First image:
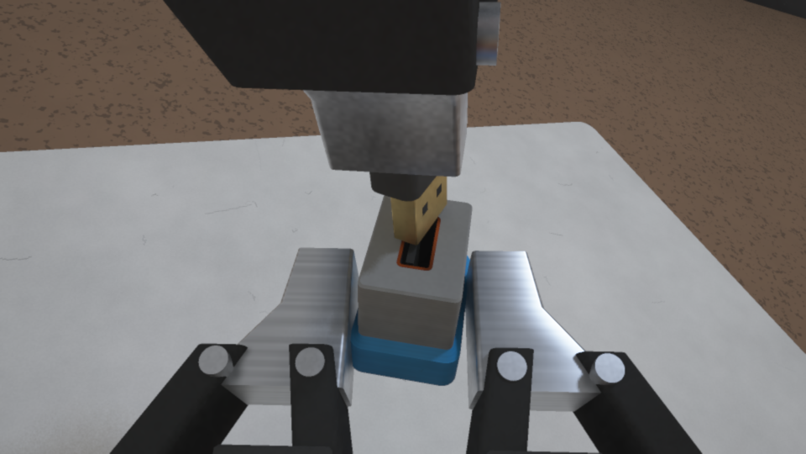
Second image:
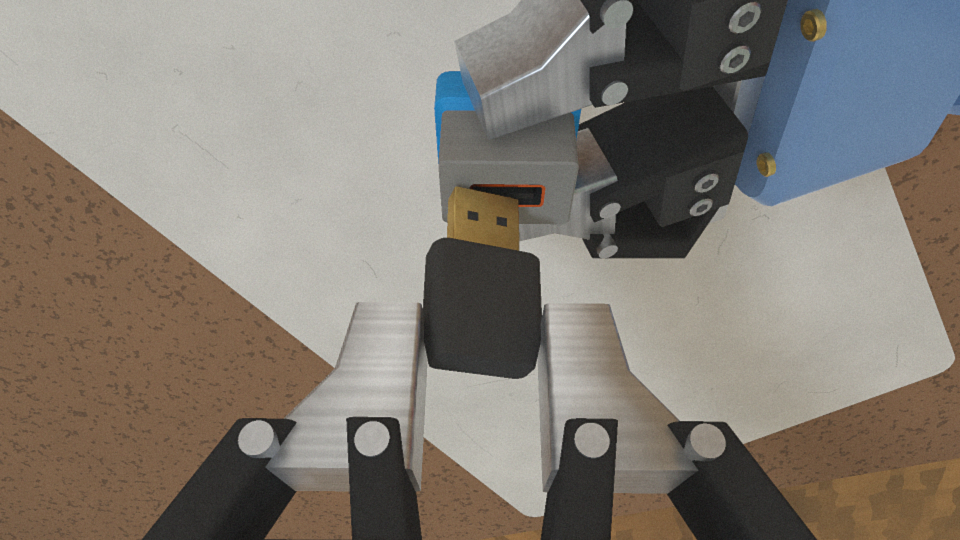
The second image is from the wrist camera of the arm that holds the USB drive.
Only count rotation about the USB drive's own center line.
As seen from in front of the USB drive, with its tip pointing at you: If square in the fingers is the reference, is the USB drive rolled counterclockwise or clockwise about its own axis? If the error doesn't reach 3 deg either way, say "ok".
Counterclockwise

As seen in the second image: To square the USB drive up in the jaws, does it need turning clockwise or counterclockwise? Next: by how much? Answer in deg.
19 deg counterclockwise

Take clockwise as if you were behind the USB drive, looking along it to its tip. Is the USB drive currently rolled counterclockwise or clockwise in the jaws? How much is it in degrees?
19 deg clockwise

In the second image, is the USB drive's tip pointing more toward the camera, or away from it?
Away
